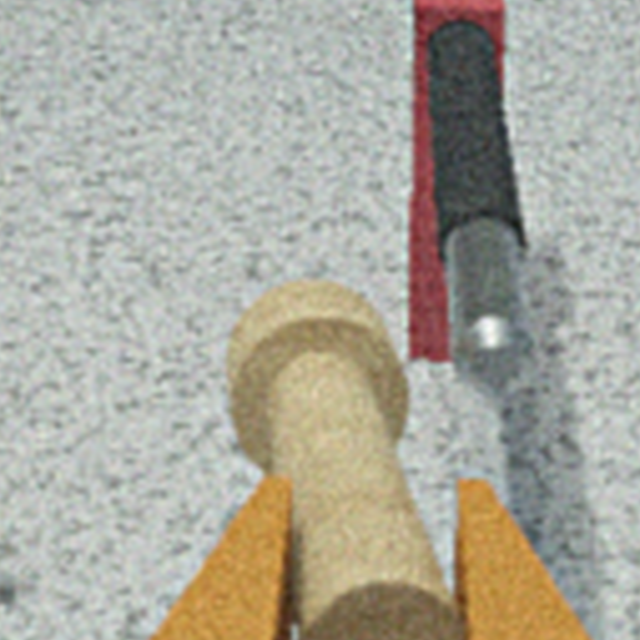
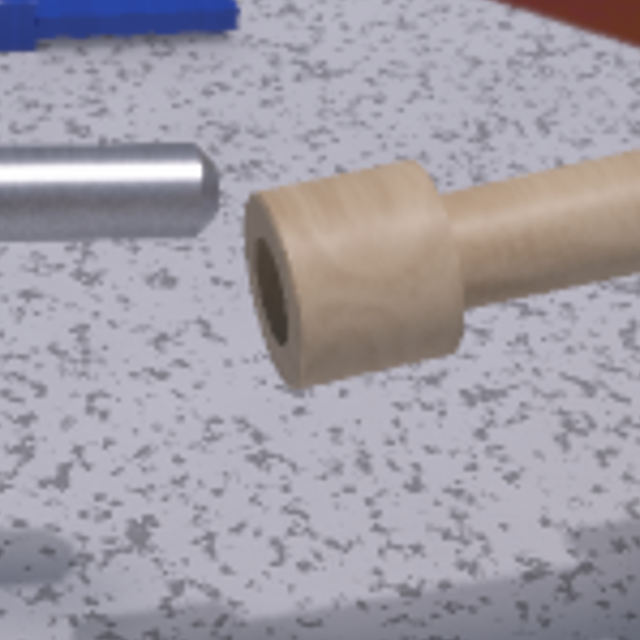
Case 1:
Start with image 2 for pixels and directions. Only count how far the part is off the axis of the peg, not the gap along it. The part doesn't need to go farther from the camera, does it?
Yes, it does.

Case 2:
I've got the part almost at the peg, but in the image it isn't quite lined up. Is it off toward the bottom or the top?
bottom

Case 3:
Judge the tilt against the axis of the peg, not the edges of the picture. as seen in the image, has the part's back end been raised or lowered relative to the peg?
it's been raised.

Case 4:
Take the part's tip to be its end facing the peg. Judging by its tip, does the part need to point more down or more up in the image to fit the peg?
up
